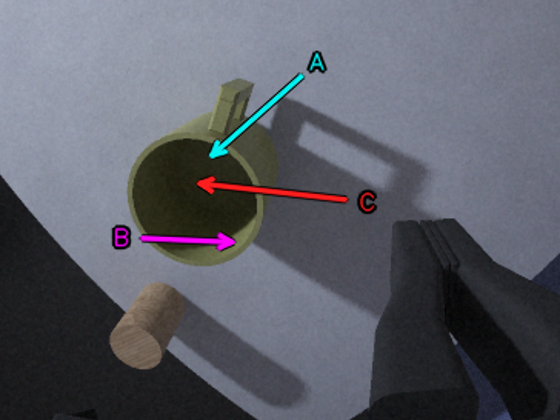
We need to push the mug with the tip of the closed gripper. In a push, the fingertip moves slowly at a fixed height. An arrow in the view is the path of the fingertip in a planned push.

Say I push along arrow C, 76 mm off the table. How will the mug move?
It slides along with almost no turn.
